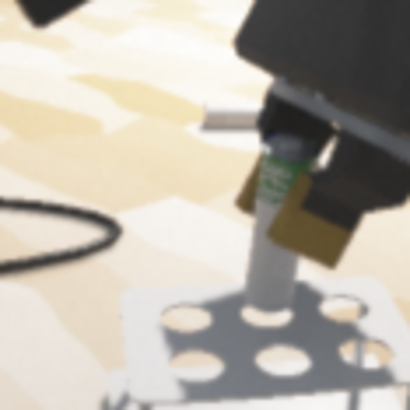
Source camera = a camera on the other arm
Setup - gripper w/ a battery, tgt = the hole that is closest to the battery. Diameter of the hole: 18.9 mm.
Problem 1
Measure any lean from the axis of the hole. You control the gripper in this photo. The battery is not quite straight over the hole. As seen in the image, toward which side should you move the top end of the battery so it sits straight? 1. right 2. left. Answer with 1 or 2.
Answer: 2
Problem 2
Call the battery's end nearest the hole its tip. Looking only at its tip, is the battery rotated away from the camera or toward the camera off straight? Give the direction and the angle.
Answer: Away from the camera, 9.7°
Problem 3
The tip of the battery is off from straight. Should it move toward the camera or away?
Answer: toward
